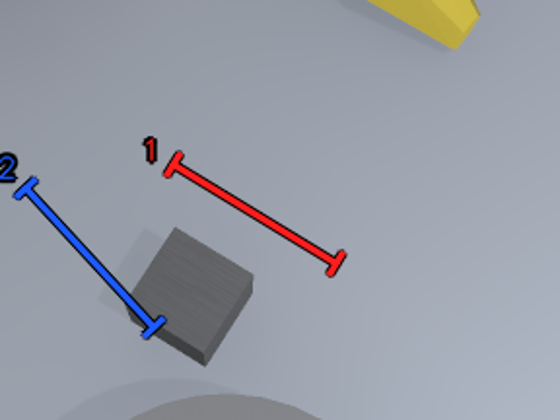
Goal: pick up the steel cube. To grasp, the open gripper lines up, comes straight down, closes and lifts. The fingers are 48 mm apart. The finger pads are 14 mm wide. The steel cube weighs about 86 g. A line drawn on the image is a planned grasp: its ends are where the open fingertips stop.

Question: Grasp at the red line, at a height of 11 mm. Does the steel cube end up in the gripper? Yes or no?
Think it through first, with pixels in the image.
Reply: Open fingertips: [173, 164] and [336, 263]
Way in: clear.
Between the pads: nothing. They close 8 mm to the side of it.
Answer: No
